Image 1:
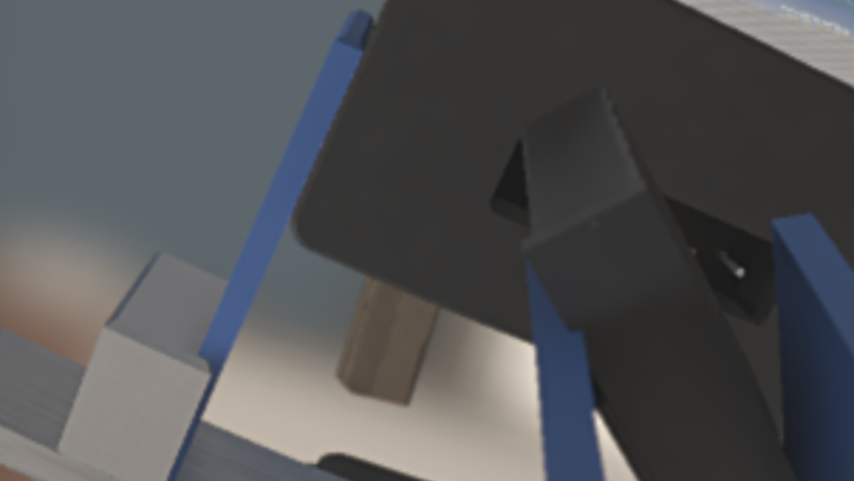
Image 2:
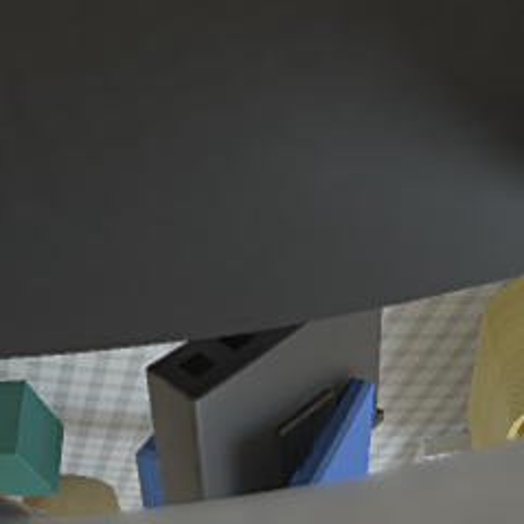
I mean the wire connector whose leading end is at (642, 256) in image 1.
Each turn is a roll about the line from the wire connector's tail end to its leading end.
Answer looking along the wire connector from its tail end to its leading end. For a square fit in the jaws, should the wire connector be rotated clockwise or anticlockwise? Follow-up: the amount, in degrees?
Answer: 20° clockwise

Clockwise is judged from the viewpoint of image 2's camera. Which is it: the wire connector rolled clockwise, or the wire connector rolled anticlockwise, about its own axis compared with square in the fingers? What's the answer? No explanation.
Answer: Clockwise

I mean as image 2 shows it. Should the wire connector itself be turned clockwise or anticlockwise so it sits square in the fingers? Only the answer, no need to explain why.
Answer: Anticlockwise
